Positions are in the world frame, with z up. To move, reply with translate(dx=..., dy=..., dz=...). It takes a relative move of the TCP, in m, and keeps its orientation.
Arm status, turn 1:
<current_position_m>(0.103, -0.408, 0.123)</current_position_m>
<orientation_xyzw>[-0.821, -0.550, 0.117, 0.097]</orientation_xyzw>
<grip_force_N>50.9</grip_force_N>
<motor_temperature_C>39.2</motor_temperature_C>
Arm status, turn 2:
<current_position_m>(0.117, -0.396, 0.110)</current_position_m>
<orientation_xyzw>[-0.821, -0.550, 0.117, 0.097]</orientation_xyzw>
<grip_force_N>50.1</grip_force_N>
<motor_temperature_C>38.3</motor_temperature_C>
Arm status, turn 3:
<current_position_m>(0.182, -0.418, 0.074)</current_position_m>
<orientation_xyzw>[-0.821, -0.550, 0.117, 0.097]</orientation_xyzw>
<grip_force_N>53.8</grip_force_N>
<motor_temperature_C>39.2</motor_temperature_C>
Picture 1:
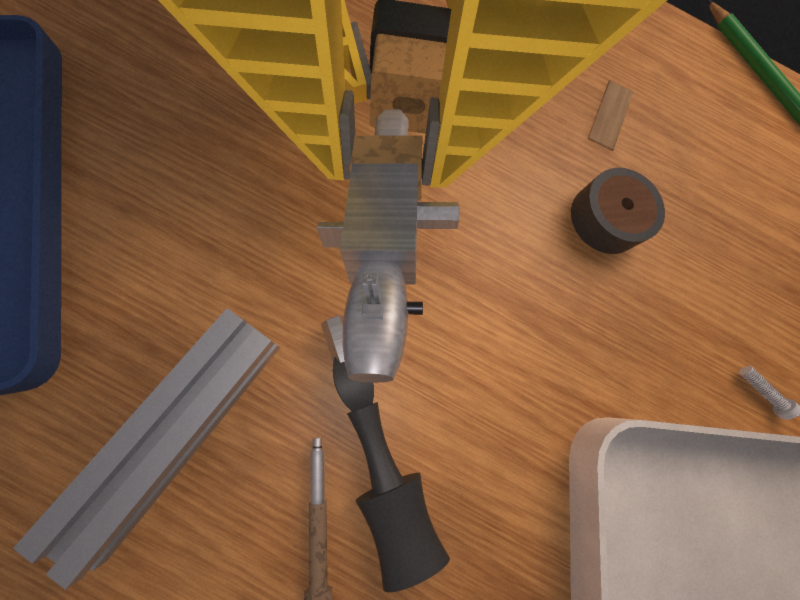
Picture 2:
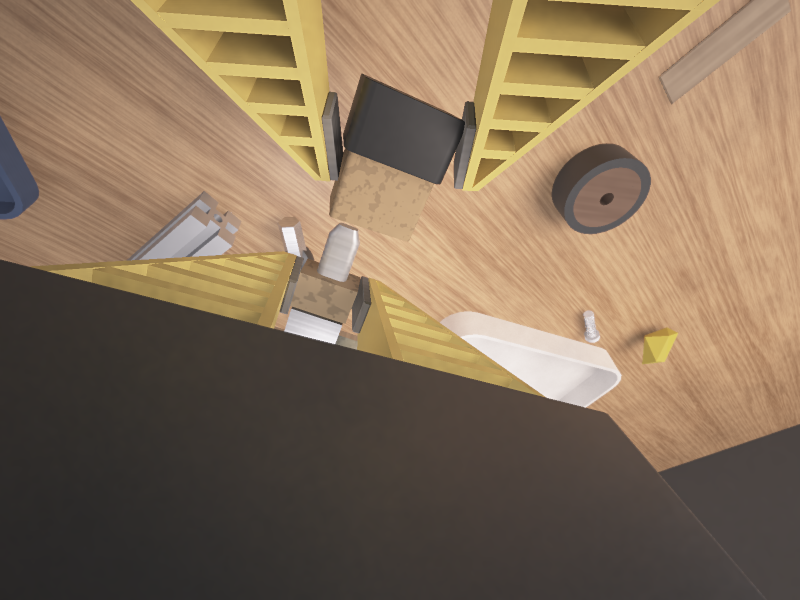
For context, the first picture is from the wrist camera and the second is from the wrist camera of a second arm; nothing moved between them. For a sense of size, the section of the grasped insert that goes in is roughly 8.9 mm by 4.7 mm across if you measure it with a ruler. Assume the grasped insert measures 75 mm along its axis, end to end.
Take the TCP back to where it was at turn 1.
translate(dx=-0.079, dy=0.010, dz=0.049)
